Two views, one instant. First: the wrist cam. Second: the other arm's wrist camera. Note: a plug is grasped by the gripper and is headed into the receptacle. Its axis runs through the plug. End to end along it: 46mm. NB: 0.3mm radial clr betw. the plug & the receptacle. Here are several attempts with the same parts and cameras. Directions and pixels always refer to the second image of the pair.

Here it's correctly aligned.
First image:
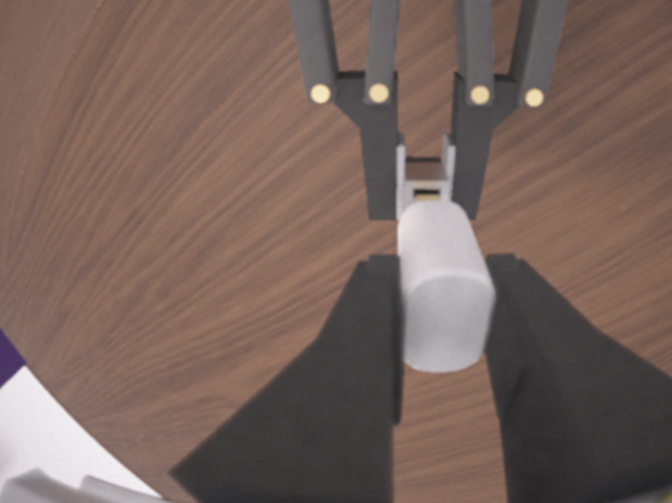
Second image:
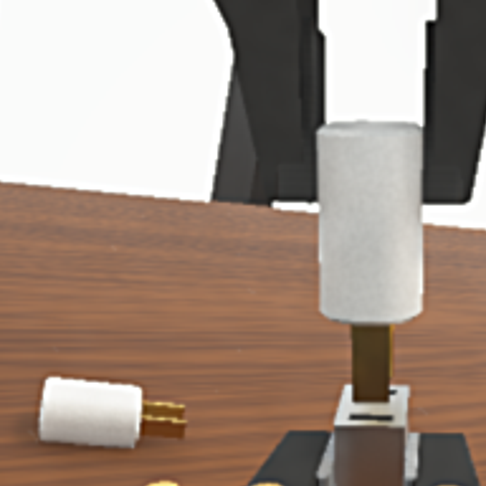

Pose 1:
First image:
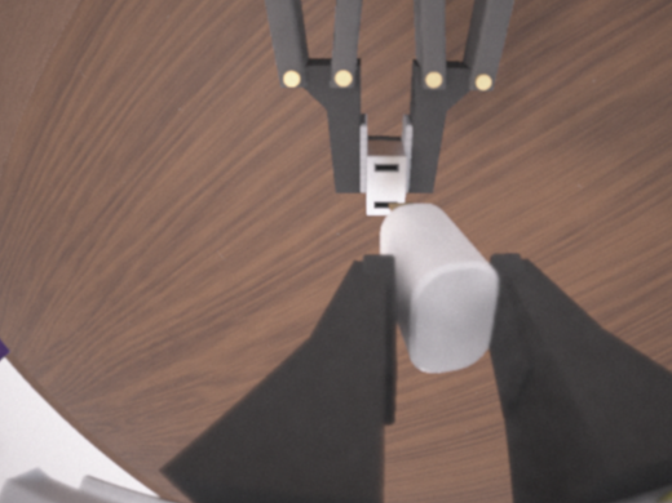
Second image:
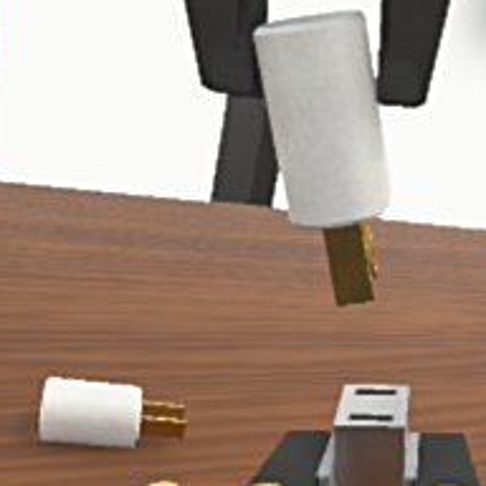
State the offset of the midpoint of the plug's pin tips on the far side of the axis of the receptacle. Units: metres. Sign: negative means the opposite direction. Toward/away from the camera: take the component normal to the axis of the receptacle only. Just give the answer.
+0.0034
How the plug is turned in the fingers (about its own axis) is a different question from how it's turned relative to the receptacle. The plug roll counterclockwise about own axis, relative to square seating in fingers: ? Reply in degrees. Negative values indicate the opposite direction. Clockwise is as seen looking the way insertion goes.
+0.7
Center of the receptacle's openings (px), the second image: [373, 404]
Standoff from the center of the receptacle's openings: 0.0195 m

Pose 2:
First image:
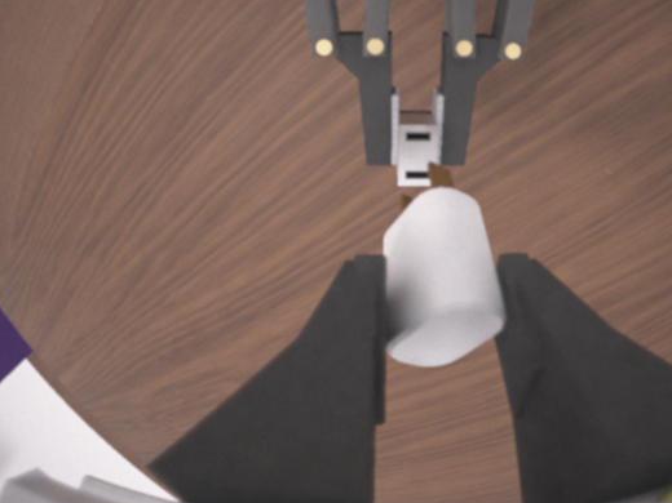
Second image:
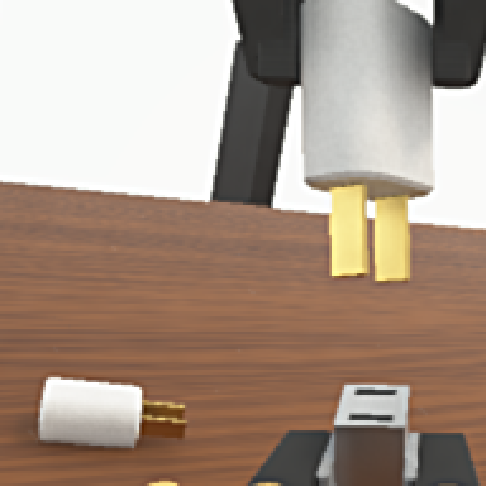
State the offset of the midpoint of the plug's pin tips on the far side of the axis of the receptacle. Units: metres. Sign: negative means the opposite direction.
-0.0001
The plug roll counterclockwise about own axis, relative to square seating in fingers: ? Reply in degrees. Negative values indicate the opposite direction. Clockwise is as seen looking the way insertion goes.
-31.1
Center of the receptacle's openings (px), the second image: [373, 404]
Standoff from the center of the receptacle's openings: 0.0226 m
